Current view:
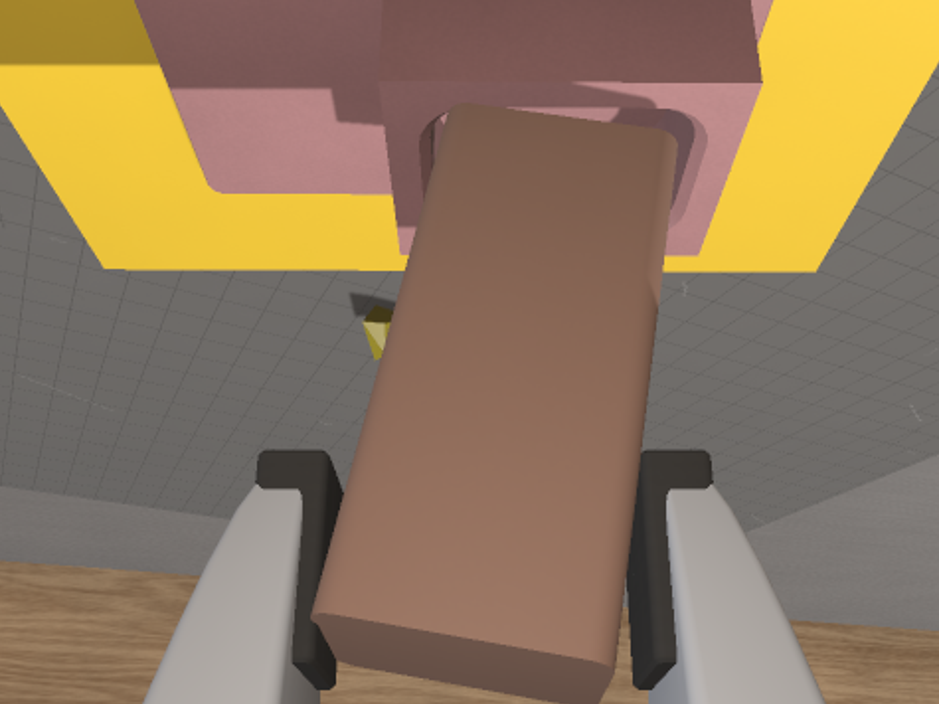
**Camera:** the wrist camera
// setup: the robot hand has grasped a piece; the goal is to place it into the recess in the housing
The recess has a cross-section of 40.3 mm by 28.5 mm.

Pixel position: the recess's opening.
(558,180)
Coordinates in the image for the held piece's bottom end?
(557,171)
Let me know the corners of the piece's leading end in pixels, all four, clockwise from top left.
(446,99), (681,132), (655,234), (450,205)
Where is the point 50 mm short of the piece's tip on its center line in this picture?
(500,462)
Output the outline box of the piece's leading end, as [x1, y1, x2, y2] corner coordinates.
[446, 99, 681, 234]
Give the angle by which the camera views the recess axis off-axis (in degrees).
51°
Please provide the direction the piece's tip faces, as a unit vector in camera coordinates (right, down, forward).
[0.18, -0.88, 0.45]
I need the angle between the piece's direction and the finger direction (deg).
11°
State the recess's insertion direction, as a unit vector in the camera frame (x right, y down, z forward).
[0.00, -0.92, 0.38]
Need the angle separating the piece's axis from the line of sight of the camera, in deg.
46°
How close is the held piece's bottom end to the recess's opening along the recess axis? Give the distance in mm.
3.8 mm
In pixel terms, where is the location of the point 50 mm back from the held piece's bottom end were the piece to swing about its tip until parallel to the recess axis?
(568,480)
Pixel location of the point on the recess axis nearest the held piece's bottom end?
(559,199)
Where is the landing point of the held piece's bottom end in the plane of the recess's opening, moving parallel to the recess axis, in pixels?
(556,151)
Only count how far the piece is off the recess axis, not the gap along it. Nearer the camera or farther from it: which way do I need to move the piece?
Farther from it.
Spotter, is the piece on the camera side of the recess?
Yes
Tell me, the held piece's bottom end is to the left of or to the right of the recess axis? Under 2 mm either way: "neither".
neither
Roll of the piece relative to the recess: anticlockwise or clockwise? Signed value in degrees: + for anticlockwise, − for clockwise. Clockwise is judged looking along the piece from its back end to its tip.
1
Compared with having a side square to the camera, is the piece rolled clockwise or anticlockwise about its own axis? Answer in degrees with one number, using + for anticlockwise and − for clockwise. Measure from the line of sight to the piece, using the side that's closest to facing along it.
4
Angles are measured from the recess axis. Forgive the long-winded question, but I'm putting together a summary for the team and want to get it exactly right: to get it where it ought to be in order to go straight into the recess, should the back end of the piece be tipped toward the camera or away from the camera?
Away
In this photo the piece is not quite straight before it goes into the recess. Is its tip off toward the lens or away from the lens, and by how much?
Away from the lens, 5°
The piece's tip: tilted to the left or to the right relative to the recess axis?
Right
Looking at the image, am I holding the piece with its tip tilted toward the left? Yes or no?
No
